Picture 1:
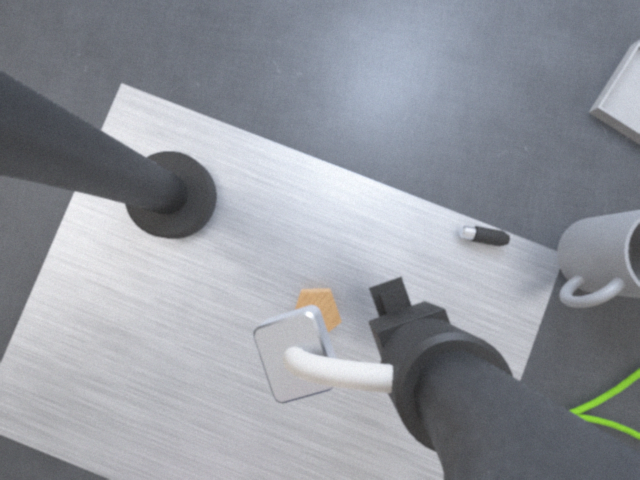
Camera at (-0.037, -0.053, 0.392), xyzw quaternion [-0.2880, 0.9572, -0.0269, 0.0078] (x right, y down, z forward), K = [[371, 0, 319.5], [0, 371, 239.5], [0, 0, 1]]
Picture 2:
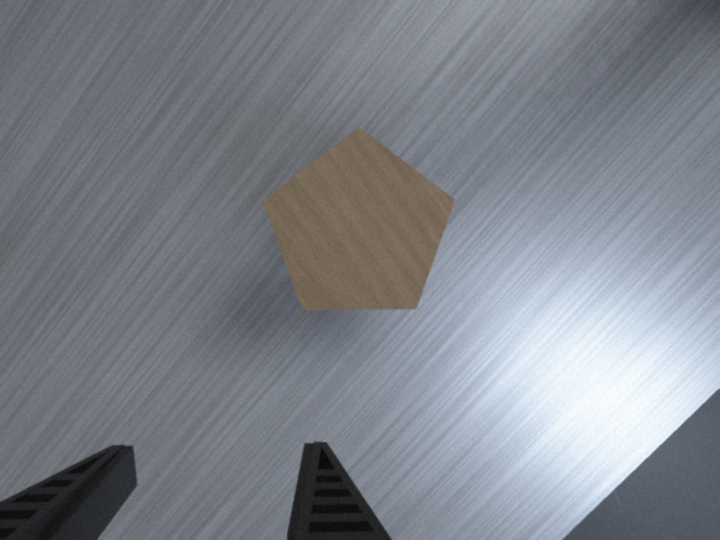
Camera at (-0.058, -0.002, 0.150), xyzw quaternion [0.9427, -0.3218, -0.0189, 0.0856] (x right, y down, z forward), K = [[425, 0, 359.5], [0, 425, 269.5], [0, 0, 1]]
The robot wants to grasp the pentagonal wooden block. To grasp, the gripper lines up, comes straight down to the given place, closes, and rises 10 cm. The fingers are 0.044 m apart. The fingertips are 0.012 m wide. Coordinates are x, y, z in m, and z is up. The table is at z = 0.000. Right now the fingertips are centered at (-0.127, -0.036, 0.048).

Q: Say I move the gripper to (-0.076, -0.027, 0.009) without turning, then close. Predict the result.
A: It's held firmly, and lifts cleanly.

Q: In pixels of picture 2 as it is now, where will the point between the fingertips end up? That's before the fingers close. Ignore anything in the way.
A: (353, 288)
